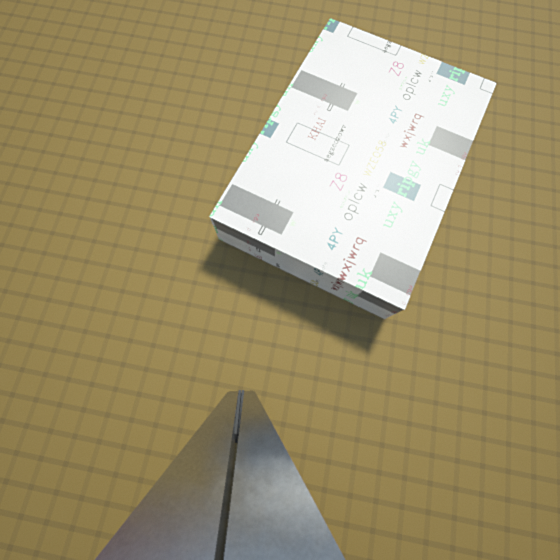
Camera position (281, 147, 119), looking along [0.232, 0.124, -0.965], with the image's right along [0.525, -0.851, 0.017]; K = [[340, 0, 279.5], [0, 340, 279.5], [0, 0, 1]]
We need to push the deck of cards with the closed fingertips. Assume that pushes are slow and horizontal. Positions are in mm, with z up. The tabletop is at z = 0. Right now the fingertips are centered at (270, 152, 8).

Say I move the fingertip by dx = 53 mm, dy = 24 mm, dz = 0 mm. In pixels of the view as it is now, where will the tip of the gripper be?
(268, 223)

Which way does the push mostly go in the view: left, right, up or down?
up

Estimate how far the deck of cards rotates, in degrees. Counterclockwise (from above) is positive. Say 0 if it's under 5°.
-7
